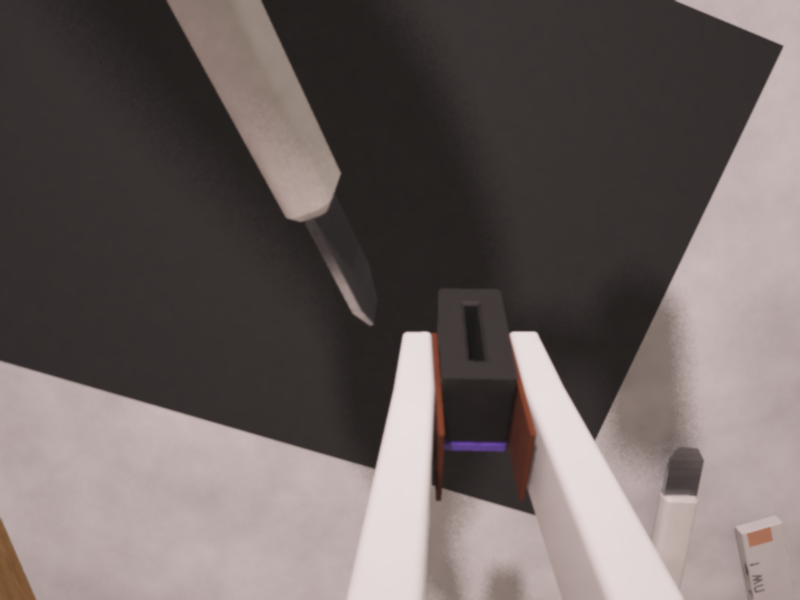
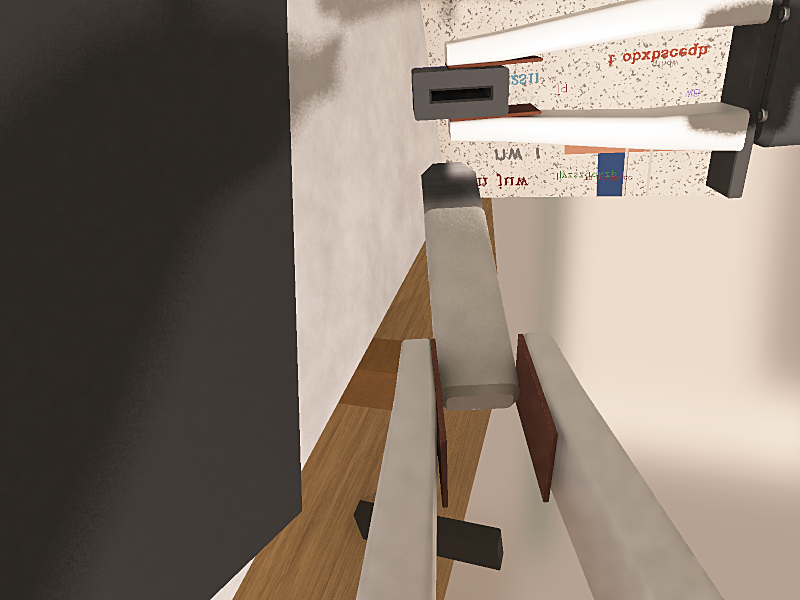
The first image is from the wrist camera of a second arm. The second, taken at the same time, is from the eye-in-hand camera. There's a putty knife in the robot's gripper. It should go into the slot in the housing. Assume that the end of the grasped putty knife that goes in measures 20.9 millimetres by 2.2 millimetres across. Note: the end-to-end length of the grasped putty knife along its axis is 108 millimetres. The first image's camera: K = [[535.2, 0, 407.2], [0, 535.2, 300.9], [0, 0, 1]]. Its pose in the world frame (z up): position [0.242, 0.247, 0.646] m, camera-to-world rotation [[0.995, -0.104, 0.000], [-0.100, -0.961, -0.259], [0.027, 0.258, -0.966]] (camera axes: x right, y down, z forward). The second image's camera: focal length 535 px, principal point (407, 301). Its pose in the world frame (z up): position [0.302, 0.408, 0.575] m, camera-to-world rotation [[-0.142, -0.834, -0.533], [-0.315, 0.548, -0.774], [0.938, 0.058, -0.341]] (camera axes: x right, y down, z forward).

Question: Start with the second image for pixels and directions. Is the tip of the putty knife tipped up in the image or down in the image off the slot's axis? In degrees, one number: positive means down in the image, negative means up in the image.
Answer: -20
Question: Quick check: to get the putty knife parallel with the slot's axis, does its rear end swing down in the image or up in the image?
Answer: up
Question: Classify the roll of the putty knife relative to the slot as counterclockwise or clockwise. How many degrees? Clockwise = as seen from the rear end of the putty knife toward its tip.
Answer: 0°
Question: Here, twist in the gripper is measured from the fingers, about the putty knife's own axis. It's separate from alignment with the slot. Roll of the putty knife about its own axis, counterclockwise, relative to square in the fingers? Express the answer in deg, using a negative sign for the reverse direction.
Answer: 0
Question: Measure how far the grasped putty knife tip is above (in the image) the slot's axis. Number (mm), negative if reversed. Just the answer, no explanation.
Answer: -25.6
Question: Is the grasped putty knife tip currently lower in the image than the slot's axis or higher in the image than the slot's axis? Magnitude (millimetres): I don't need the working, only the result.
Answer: lower, 25.6 mm
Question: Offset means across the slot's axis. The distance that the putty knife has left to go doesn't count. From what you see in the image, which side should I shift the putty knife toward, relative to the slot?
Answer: The right
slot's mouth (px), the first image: (474, 328)
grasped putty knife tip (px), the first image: (373, 311)
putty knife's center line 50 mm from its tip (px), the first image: (281, 128)
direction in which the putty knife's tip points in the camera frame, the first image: [0.35, 0.77, 0.53]
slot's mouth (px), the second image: (461, 94)
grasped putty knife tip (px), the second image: (446, 163)
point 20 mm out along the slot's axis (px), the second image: (467, 102)
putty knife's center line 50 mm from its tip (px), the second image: (458, 249)
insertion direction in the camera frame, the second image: [-0.02, -0.47, 0.88]
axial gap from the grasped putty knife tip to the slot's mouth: 0.4 mm
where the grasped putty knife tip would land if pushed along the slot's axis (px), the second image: (446, 163)
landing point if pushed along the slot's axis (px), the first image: (373, 313)
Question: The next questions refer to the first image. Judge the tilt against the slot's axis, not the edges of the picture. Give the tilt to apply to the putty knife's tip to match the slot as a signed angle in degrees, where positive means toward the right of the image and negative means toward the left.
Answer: -20°
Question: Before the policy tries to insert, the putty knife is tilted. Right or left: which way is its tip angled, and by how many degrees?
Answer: Right, 20 degrees
